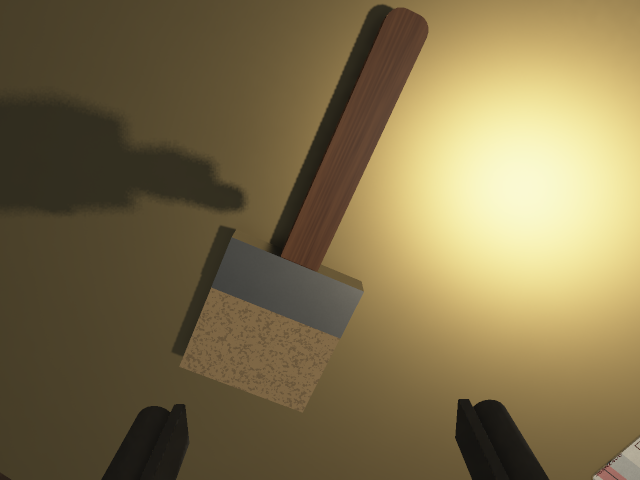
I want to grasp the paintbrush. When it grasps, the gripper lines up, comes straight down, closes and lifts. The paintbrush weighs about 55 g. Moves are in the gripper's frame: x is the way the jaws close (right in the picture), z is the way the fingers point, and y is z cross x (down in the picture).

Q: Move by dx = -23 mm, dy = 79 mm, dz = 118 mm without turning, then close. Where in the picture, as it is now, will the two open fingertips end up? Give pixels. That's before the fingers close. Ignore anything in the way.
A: [216, 404] and [333, 402]

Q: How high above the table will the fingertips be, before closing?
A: 10 mm

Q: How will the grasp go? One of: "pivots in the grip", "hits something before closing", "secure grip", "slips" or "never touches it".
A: slips

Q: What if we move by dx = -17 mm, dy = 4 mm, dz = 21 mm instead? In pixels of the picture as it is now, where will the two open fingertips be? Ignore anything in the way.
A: [146, 385] and [368, 381]

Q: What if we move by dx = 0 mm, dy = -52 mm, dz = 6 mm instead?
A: [170, 178] and [464, 173]

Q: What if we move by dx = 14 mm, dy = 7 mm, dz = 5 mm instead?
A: [256, 433] and [508, 428]

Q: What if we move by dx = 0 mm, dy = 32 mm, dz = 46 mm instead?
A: [232, 415] and [410, 412]
